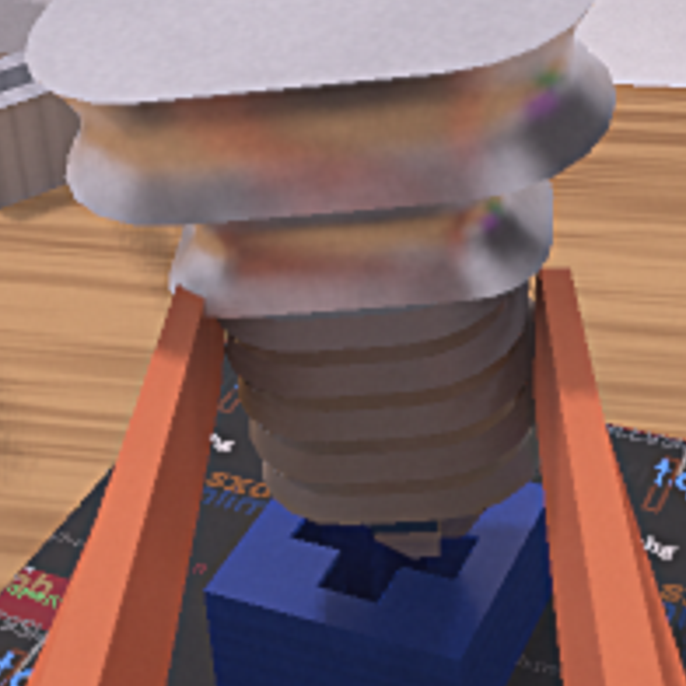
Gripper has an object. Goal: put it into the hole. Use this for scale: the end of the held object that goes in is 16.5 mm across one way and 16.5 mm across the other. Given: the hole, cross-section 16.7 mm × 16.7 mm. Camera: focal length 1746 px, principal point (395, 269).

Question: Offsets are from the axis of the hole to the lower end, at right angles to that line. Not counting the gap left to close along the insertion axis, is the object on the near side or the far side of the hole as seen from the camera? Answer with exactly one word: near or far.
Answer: near
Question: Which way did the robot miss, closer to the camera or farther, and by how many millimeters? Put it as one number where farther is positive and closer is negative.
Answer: -2 mm
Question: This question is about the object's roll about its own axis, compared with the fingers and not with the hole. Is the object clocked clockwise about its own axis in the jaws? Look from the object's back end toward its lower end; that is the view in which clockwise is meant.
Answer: Yes
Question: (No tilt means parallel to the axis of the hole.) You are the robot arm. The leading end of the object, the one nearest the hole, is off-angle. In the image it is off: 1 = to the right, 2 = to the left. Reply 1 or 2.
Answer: 1
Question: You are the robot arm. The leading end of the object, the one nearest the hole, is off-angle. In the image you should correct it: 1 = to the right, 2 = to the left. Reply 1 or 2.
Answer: 2
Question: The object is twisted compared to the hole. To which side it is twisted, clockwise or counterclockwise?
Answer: Counterclockwise
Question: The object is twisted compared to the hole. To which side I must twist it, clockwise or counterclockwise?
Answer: Clockwise
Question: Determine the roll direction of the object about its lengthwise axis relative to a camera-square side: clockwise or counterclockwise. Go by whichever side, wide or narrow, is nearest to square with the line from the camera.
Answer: Clockwise
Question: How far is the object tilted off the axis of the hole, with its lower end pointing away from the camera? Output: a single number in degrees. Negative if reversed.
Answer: 6
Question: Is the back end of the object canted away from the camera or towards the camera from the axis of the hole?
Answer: Towards
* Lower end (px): (427, 528)
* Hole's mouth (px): (384, 537)
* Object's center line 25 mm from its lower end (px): (382, 326)
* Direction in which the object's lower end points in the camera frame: [0.17, 0.78, 0.61]
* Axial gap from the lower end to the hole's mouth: 3 mm
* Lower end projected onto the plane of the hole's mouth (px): (428, 551)
